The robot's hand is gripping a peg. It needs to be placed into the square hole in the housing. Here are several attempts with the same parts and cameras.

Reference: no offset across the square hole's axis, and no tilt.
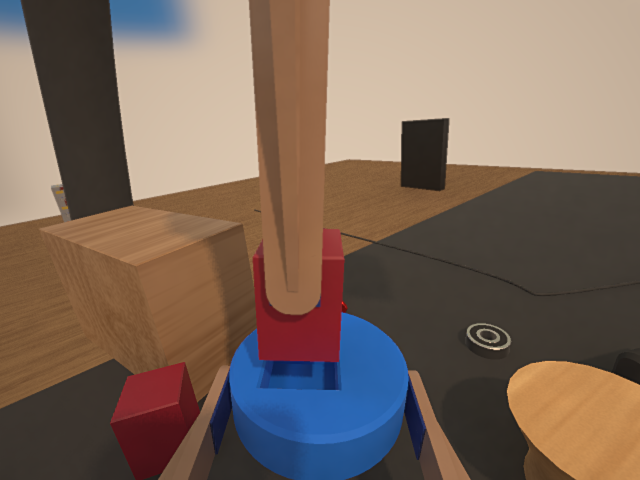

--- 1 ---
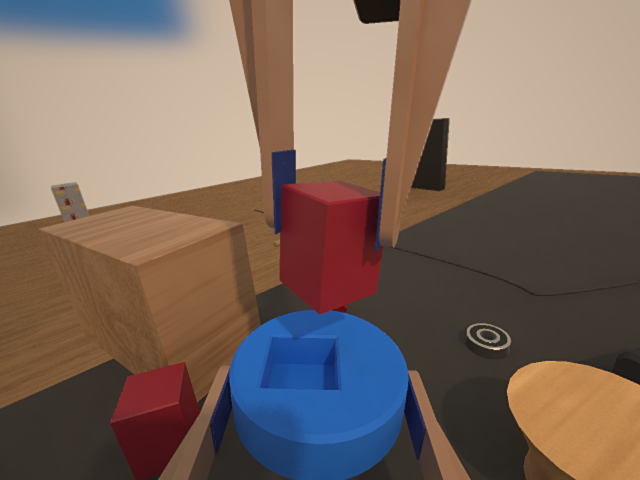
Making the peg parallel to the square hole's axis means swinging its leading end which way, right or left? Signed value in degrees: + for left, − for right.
-2.7
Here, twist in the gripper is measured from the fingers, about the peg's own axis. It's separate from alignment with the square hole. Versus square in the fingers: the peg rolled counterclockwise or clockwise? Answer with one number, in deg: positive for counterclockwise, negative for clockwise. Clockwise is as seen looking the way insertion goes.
-30.8
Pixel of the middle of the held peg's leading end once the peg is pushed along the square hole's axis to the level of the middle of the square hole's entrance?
(325, 342)

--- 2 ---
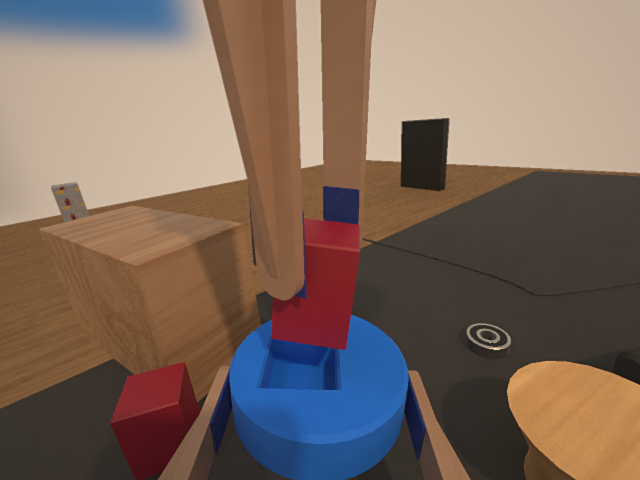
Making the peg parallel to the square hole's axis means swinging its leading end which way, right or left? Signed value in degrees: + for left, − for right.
-3.8
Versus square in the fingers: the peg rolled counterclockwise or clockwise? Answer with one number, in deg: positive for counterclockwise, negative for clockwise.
25.5
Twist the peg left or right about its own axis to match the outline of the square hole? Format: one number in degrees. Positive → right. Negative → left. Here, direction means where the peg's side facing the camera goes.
6.5
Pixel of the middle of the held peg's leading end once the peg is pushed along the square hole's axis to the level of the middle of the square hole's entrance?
(313, 346)

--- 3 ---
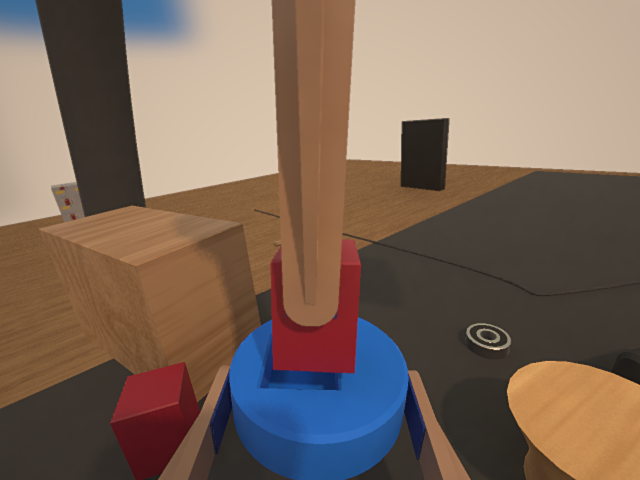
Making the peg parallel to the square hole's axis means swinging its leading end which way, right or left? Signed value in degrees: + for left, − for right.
-0.2
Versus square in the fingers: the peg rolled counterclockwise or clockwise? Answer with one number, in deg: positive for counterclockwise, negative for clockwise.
-0.6
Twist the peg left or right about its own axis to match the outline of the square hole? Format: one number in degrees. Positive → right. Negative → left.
1.9
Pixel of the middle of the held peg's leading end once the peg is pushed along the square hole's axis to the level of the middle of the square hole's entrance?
(315, 364)

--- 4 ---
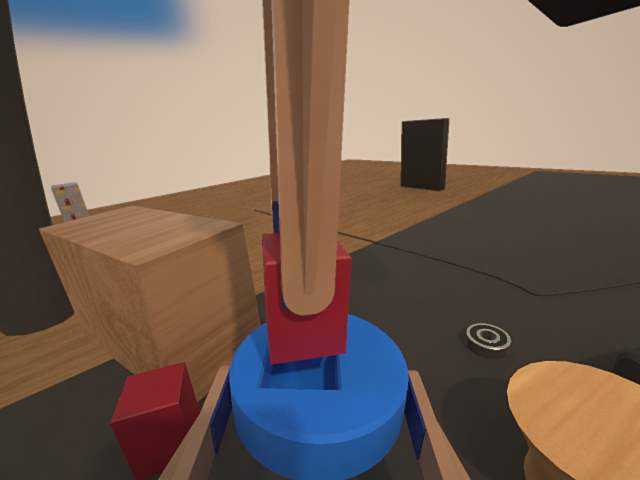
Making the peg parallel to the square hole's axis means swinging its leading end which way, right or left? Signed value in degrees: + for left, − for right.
0.0
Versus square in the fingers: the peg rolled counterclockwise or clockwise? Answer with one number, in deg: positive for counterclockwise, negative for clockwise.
0.0
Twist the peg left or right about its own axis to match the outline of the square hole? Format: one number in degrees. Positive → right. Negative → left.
-13.4
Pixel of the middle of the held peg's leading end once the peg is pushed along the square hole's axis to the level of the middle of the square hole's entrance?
(302, 351)

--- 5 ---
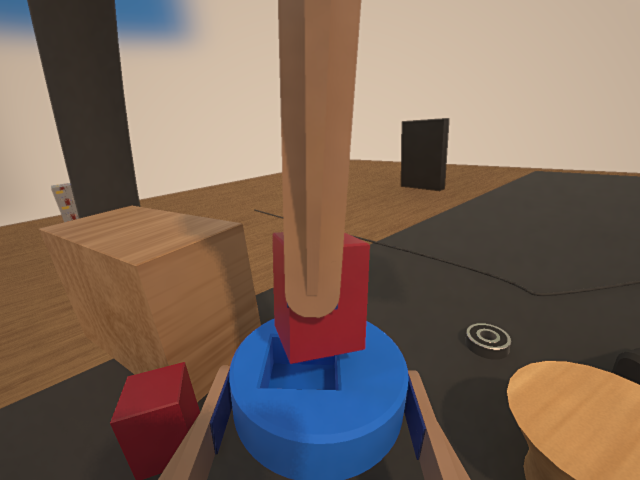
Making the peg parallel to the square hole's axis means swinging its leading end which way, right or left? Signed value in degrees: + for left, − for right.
0.3
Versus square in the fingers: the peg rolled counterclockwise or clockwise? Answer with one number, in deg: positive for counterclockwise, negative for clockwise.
19.7
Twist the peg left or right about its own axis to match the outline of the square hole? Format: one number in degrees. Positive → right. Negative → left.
-19.7
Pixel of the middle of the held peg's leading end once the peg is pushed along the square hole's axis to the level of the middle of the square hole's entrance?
(316, 359)

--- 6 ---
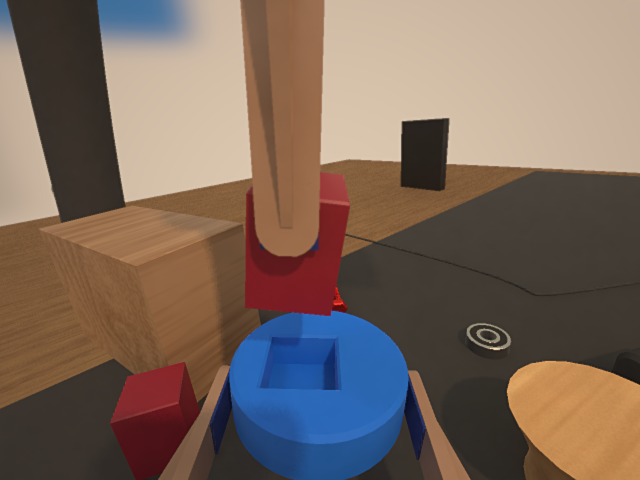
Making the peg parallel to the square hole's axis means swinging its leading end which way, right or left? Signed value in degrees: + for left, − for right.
-5.2
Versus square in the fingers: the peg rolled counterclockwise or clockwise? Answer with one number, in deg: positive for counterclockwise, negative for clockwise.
0.4
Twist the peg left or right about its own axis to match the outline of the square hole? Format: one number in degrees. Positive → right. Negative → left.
-0.8
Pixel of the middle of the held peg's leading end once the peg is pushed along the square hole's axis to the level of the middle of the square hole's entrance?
(292, 358)

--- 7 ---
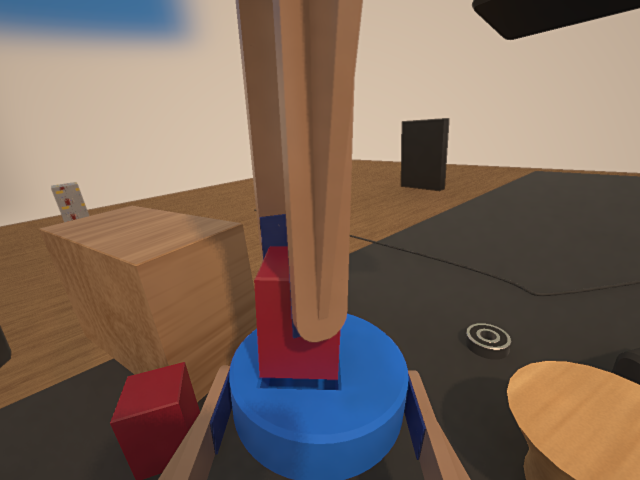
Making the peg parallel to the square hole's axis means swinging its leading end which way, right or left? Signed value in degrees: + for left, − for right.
-0.3
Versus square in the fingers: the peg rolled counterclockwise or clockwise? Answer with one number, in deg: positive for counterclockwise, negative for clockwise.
-23.6
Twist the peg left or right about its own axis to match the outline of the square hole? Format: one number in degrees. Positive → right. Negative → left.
0.0
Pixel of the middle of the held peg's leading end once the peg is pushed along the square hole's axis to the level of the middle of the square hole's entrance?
(301, 358)
